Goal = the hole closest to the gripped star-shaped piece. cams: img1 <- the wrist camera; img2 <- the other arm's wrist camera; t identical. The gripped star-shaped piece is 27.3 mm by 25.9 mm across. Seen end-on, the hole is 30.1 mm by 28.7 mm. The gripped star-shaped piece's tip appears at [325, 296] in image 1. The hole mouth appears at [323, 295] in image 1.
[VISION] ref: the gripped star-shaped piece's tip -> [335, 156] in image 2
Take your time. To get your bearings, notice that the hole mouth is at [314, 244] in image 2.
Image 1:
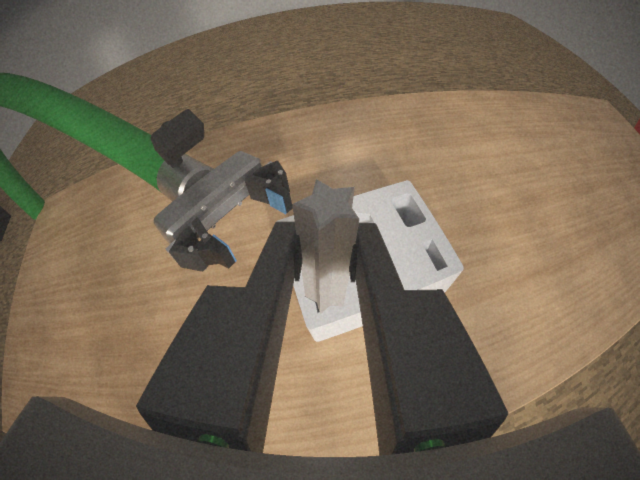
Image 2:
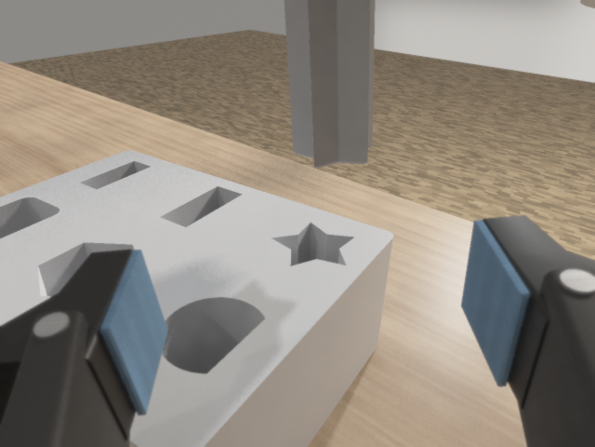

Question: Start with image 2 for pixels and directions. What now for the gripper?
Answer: Swing the gripped star-shaped piece's upper end 5 degrees right and 2 degrees toward the camera, pivoting on its bottom. Twist it 2 degrees clockwise, as seen from its upper end. Shift the gripped star-shaped piece 5.3 mm left and 10.4 mm toward the camera. Then push it straight in.
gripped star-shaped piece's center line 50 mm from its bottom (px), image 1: [326, 263]
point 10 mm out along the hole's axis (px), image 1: [322, 291]
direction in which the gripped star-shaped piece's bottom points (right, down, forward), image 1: [0.01, 0.54, 0.84]
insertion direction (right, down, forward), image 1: [0.09, 0.51, 0.86]
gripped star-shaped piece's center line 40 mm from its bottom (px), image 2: [332, 26]
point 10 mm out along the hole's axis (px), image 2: [315, 219]
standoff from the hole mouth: 28.9 mm
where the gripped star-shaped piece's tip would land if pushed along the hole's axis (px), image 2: [330, 230]
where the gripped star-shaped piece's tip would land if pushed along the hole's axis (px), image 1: [328, 308]
